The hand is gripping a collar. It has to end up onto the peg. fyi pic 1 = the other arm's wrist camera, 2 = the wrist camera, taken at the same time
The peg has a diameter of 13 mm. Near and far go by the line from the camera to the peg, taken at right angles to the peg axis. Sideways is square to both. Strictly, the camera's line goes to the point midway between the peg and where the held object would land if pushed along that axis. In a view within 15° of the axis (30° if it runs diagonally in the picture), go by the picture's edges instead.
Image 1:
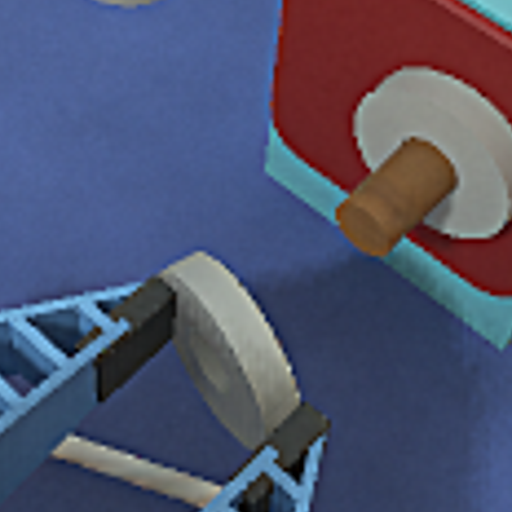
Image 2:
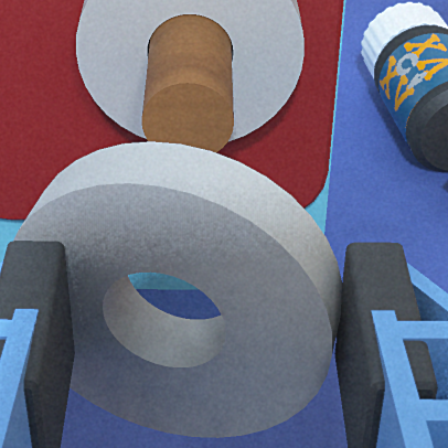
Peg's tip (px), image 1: (362, 230)
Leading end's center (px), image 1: (244, 341)
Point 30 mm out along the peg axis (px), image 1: (256, 331)
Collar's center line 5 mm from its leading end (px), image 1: (220, 354)
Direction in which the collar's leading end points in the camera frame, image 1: [0.87, -0.44, 0.23]
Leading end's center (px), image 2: (183, 274)
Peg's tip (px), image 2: (187, 122)
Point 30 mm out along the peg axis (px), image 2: (183, 263)
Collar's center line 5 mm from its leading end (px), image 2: (170, 304)
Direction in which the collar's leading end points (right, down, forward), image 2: [0.25, -0.55, 0.80]
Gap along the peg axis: 33.5 mm
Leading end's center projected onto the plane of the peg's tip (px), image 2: (188, 114)
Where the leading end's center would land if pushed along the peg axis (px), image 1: (363, 226)
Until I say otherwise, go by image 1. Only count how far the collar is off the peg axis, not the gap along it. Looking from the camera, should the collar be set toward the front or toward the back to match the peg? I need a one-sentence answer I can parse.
It should be set toward the back.
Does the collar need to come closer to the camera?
No.
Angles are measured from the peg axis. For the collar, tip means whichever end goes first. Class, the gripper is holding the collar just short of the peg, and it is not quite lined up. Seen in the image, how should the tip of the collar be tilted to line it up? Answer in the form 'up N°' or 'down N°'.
up 14°
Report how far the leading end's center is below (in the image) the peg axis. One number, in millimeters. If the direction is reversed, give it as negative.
-0.3
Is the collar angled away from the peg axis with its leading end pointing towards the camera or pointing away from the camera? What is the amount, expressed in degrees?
Towards, 5°
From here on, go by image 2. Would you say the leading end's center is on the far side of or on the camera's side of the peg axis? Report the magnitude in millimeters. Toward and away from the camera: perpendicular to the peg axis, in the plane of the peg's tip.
Camera's side, 1.4 mm
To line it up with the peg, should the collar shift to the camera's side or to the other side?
the other side
